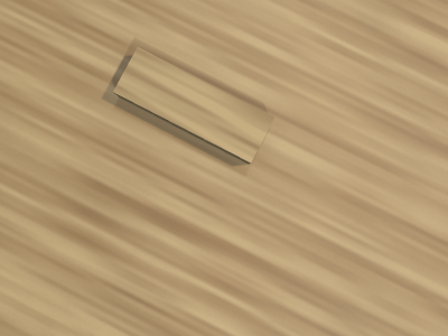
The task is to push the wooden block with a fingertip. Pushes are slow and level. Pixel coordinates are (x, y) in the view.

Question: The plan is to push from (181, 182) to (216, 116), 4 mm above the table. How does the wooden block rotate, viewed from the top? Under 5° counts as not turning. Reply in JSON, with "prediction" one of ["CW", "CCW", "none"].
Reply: {"prediction": "CCW"}
